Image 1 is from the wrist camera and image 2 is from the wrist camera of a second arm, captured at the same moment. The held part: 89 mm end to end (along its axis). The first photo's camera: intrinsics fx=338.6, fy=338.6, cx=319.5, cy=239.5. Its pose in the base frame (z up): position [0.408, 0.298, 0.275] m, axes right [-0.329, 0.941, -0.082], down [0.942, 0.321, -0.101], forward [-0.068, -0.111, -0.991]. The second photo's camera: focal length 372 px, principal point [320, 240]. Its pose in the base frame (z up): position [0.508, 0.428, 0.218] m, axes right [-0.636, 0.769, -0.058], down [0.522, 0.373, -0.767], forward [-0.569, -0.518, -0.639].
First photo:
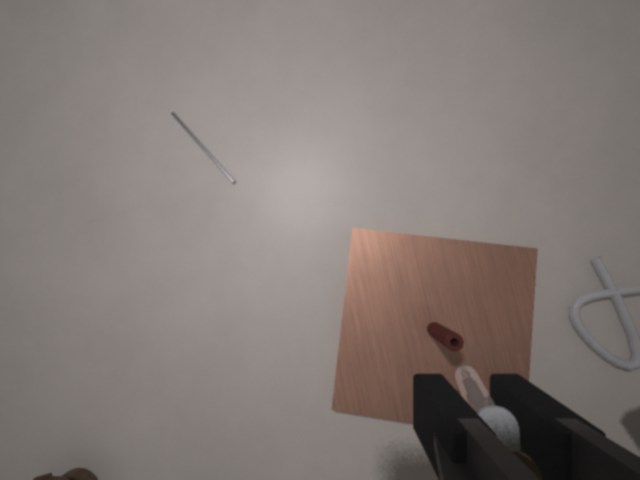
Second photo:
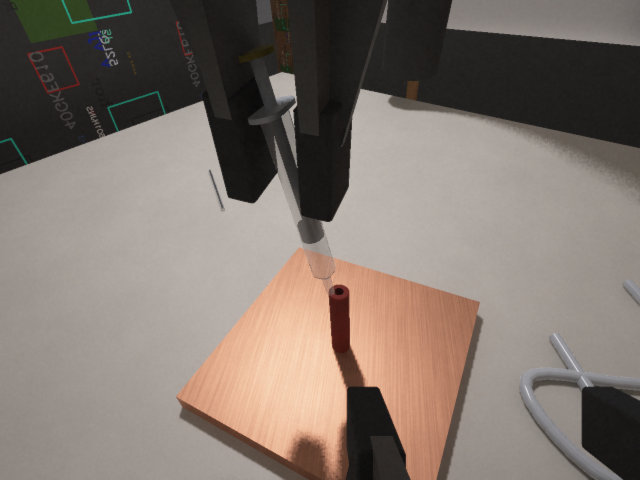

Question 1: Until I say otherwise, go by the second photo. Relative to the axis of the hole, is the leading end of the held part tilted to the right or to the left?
Right

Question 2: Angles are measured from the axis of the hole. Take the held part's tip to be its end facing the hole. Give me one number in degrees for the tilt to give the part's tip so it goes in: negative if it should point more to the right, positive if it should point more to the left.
+11°

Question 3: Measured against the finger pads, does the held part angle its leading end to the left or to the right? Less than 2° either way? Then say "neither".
Right

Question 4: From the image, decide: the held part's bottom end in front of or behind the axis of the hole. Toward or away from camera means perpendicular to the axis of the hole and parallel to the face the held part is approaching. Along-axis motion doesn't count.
In front

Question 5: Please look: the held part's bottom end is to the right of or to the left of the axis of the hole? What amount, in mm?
Left, 3.3 mm

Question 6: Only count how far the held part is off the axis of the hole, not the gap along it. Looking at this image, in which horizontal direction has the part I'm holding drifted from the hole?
To the left.

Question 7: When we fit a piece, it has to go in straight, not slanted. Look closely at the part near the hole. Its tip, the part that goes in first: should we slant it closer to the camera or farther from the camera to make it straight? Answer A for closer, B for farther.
B
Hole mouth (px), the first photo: [454, 342]
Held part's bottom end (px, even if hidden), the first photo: [463, 369]
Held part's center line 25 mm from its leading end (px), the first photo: [470, 386]
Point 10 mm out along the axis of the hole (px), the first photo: [461, 346]
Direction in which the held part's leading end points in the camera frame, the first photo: [0.28, 0.10, 0.95]
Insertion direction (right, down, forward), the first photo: [0.08, 0.10, 0.99]
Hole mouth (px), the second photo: [338, 291]
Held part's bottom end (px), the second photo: [330, 292]
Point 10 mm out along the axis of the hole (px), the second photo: [338, 275]
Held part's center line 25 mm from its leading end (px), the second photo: [315, 243]
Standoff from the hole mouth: 10.4 mm
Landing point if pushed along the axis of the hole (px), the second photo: [331, 309]
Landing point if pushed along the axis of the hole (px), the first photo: [456, 363]
